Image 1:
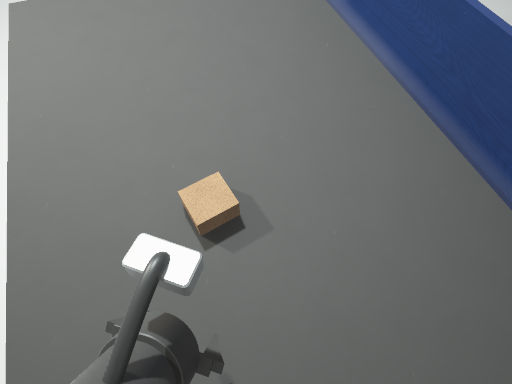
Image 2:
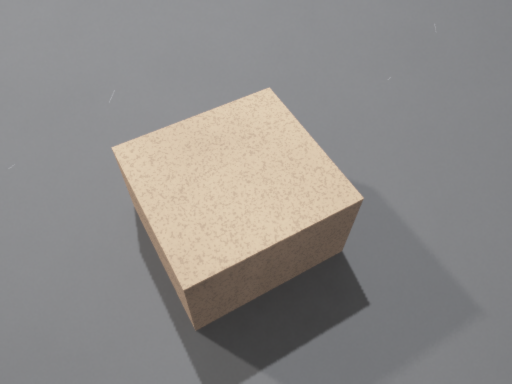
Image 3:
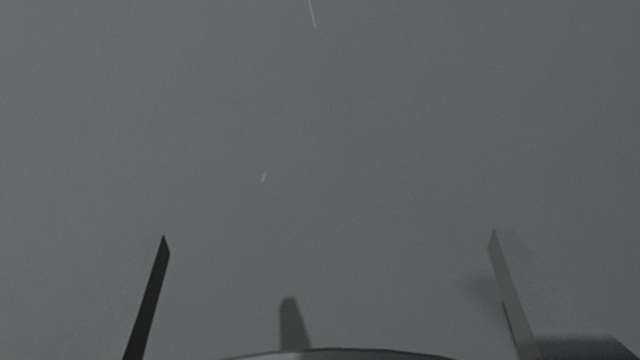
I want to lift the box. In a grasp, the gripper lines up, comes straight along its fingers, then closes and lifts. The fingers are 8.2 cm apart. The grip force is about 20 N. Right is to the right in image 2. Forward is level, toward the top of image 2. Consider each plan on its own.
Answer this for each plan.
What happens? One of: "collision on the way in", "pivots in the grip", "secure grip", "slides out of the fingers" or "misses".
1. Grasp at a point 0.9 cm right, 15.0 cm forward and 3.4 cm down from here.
slides out of the fingers
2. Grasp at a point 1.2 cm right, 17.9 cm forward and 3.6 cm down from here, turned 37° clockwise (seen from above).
secure grip
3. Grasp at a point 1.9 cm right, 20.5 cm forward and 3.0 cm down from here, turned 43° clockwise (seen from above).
collision on the way in
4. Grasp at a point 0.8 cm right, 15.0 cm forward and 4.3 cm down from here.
slides out of the fingers
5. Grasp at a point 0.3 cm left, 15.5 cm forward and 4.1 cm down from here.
slides out of the fingers
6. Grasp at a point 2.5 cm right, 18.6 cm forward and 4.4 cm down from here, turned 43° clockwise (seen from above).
secure grip
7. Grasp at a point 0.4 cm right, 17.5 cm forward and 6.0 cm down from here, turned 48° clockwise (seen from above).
secure grip
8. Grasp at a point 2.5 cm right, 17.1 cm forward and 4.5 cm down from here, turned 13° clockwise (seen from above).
collision on the way in
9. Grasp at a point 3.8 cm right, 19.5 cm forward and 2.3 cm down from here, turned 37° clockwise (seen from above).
misses
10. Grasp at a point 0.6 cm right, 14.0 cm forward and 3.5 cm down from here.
slides out of the fingers
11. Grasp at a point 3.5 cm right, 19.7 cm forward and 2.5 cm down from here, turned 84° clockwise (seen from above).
misses
